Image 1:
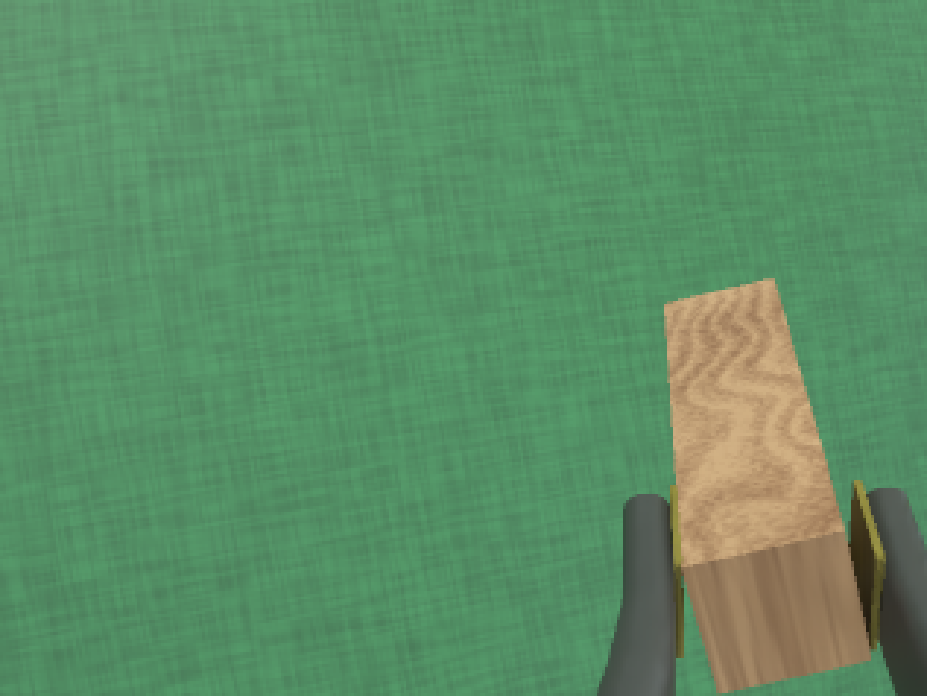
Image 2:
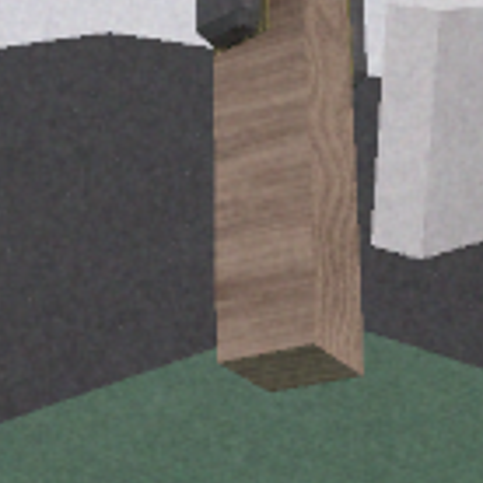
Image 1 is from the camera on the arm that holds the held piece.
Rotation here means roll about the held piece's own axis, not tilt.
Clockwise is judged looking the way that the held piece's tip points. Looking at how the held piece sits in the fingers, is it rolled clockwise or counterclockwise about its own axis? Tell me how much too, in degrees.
Counterclockwise, 13.4°
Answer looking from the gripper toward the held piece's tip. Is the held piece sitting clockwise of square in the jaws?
No
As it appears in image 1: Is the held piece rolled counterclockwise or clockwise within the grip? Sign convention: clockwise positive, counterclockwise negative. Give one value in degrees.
-13.4
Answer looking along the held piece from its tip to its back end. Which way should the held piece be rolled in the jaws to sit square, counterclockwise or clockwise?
Counterclockwise
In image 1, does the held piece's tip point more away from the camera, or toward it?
Away
